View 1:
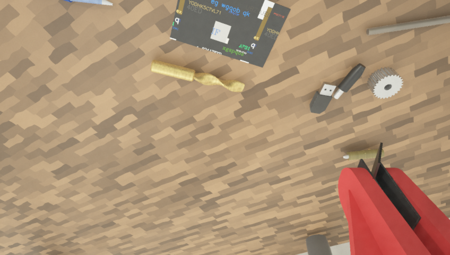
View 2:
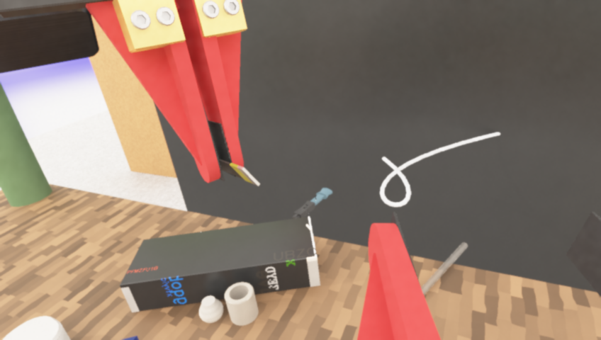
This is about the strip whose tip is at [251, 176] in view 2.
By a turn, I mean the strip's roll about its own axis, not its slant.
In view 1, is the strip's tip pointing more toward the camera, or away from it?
Away
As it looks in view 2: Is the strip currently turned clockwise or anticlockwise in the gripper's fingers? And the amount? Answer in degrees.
Anticlockwise, 29°
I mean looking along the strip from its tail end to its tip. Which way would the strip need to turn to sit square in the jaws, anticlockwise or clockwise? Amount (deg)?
Anticlockwise, 29°
